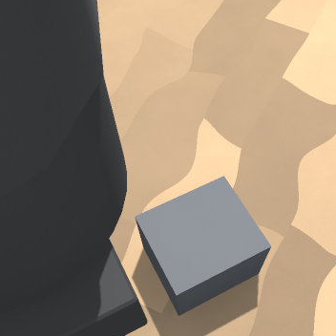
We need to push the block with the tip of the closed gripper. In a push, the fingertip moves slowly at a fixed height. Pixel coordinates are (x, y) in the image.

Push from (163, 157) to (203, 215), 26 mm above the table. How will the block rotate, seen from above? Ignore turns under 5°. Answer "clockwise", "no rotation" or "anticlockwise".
clockwise
